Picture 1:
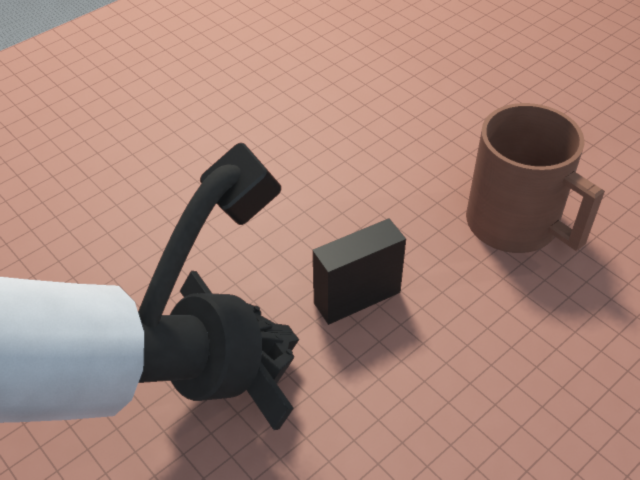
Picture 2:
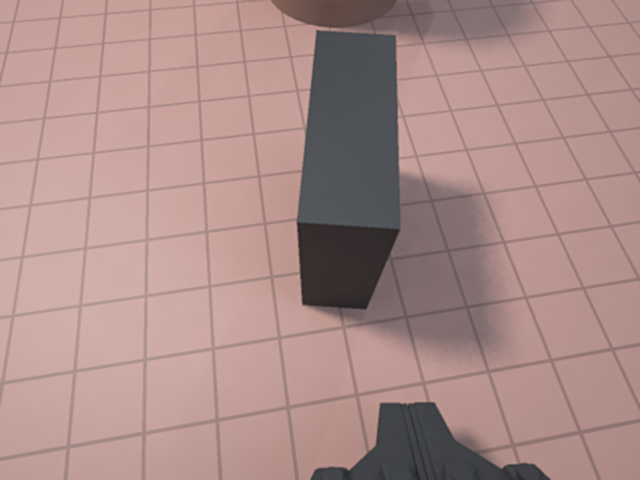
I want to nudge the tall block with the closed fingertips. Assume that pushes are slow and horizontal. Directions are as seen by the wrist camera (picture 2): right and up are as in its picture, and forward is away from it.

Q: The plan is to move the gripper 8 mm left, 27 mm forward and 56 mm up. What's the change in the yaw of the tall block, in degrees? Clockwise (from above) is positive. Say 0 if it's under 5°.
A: -6

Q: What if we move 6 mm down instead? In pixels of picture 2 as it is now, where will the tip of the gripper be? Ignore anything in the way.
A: (403, 451)

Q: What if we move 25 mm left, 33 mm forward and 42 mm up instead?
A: (316, 273)

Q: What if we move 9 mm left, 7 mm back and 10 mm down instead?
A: (375, 479)
